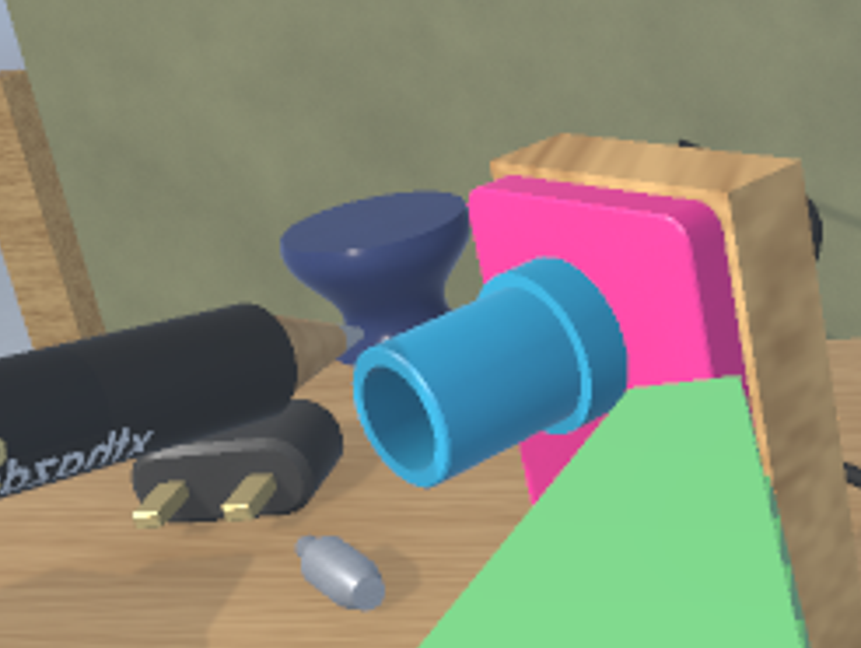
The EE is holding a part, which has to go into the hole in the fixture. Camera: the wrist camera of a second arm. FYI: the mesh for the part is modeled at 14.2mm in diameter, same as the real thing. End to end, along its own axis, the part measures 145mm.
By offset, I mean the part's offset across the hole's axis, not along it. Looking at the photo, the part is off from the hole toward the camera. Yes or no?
Yes
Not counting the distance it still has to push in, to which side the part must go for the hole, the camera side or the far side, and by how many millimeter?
To the far side, 4.8 mm.
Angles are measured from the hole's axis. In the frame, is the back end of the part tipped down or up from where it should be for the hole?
up
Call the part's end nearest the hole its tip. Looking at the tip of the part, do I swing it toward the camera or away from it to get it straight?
Toward
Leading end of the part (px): x=359, y=333
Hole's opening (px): x=398, y=419
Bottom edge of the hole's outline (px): x=423, y=470
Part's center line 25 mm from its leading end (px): x=213, y=371
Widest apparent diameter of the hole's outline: 115 px
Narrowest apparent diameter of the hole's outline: 57 px
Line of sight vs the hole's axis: 60 deg
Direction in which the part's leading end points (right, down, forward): [0.51, -0.22, 0.83]
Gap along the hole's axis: 2.4 mm
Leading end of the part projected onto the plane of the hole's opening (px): x=374, y=326
